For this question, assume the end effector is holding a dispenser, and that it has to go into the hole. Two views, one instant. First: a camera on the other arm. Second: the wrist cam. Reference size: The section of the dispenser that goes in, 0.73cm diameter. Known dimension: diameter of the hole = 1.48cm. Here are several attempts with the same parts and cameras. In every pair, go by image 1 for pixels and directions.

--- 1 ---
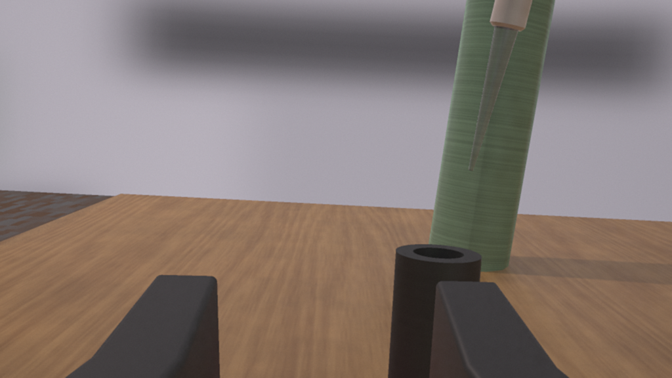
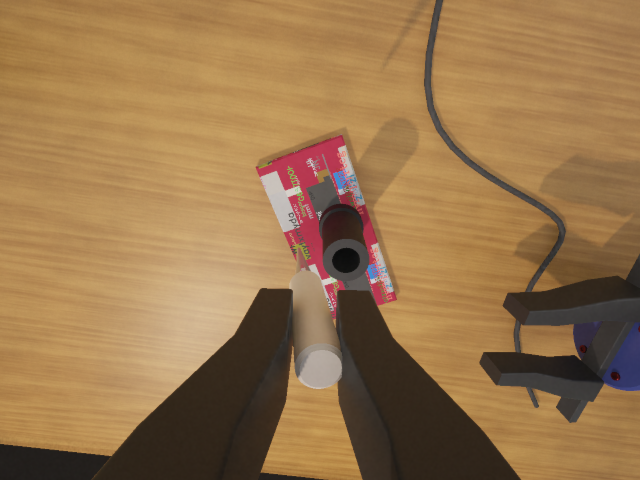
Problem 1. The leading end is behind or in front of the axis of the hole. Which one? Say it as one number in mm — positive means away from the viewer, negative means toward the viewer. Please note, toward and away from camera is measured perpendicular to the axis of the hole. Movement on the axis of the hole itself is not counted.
27.6

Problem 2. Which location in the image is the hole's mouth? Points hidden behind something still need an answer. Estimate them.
(438, 252)

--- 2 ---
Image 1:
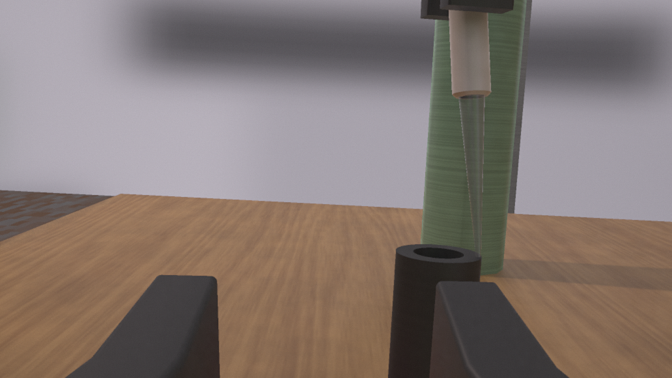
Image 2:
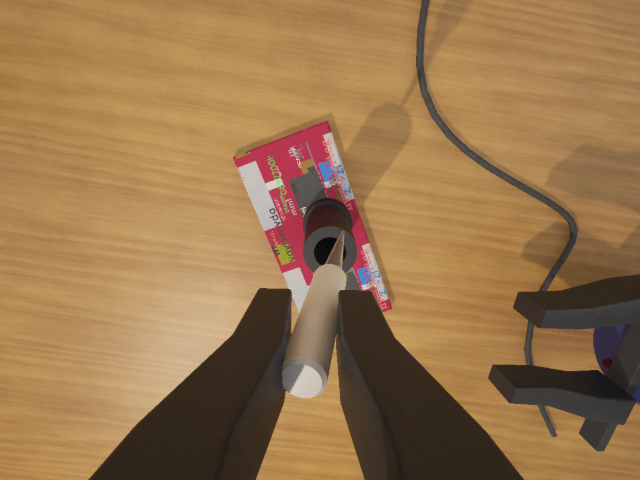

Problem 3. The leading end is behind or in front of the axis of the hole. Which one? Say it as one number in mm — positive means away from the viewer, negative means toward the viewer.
-2.0

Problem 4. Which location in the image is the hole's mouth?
(438, 252)

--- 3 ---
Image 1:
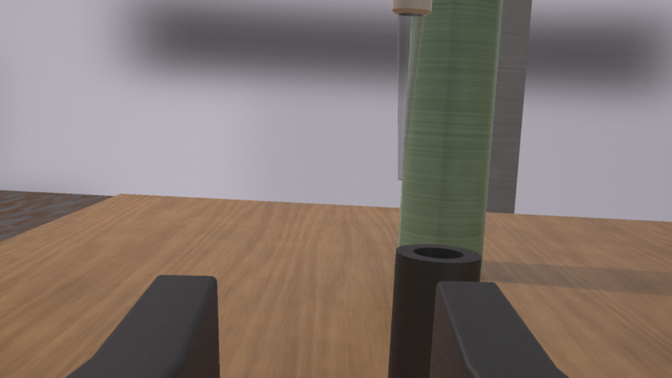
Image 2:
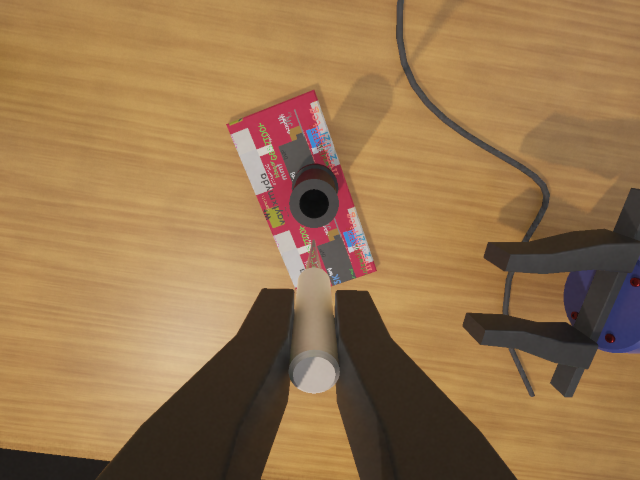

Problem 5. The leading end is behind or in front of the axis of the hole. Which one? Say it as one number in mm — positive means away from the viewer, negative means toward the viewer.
-3.6

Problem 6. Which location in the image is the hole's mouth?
(438, 252)

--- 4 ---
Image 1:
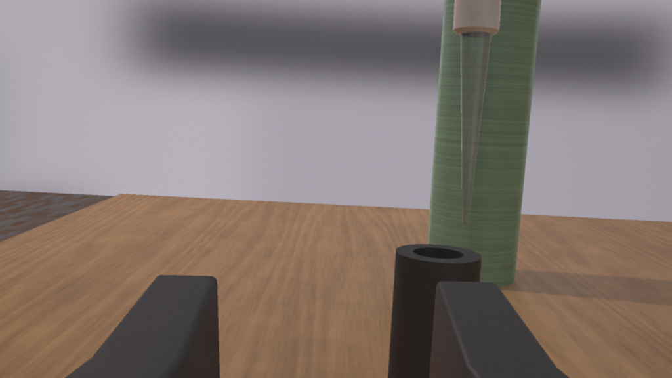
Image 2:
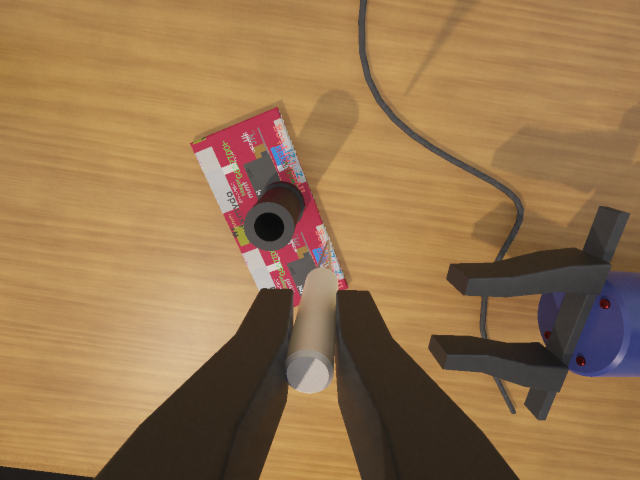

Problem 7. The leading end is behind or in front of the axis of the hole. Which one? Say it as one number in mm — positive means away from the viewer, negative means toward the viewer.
-28.2

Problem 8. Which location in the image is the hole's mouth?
(438, 252)

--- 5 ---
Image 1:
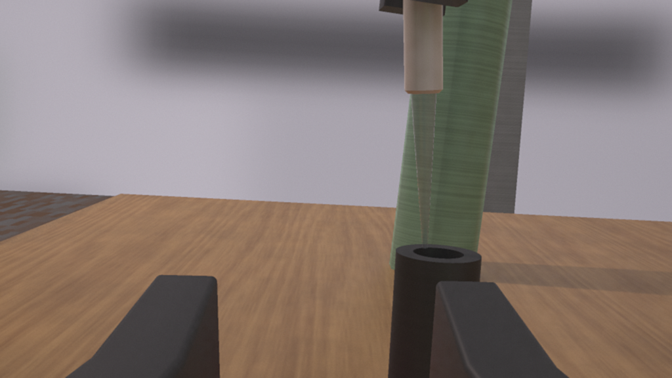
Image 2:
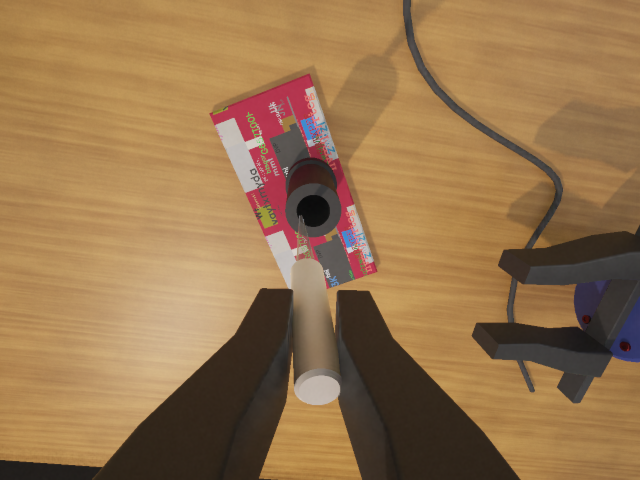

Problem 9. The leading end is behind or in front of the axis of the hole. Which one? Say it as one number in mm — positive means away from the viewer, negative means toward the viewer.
4.6

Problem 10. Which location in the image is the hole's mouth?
(438, 252)
